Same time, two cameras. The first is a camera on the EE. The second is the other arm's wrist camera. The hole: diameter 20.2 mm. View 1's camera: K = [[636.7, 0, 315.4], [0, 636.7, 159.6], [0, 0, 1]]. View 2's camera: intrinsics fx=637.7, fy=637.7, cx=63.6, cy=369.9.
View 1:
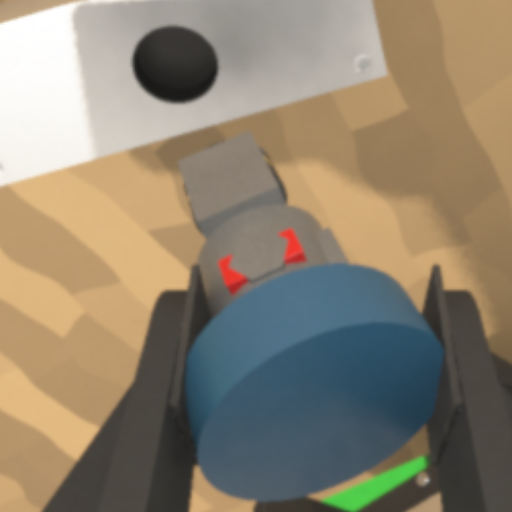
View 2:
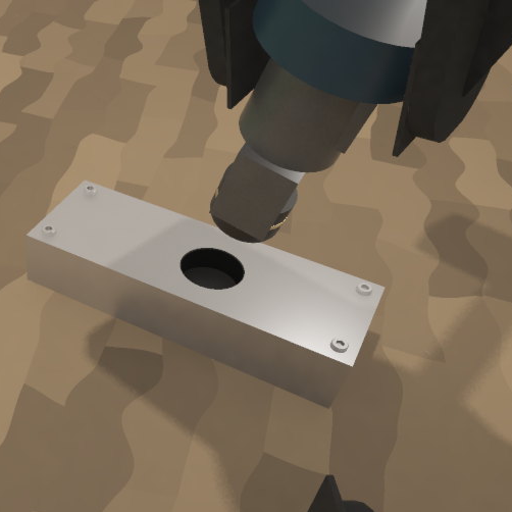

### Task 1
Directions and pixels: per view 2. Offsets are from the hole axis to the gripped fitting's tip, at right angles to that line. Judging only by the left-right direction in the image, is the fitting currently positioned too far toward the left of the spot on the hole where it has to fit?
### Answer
No
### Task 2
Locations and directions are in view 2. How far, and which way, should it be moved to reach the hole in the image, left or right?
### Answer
5 mm left
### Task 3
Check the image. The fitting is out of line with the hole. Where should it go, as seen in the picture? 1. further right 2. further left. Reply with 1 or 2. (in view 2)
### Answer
2
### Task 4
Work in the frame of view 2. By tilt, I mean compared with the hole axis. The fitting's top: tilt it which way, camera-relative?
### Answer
Away from the camera.
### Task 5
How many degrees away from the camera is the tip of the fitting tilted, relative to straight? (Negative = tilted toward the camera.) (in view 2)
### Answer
7.4°
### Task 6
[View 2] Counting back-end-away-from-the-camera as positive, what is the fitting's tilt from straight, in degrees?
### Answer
-7.4 degrees
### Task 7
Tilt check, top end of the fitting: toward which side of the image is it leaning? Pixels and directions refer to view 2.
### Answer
Right
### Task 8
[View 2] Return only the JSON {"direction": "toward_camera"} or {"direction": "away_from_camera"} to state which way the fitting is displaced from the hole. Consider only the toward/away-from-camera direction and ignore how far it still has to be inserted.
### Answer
{"direction": "toward_camera"}
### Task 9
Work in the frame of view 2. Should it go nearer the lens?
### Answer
No
